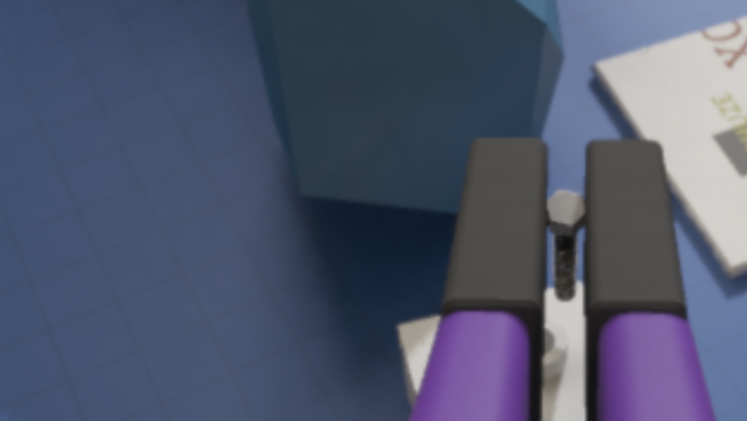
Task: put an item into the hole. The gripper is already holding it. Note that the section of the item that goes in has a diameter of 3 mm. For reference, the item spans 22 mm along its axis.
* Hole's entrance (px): (537, 340)
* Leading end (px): (565, 292)
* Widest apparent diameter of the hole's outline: 35 px
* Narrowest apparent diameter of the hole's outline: 29 px
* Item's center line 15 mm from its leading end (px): (565, 235)
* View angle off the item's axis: 26°
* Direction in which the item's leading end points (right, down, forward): [0.00, 0.54, 0.84]
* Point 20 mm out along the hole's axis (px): (536, 241)
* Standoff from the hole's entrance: 0.004 m
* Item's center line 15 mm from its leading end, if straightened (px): (566, 217)
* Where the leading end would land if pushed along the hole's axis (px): (564, 310)

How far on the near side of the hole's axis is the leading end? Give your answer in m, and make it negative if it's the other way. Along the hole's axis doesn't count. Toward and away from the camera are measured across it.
-0.005

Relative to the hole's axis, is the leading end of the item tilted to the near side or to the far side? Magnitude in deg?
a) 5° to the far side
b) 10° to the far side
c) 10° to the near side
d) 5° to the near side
b

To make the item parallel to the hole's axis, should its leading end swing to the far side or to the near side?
Near side
